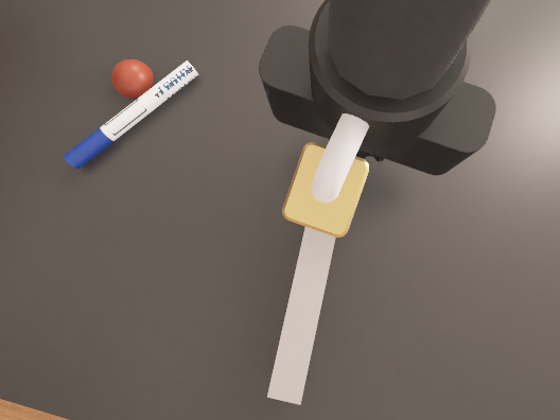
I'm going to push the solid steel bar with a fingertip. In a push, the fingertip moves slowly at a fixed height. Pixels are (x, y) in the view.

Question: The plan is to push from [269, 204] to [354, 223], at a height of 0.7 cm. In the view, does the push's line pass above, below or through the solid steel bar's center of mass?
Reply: Above it

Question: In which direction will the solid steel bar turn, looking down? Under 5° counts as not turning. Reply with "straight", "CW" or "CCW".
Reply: CW
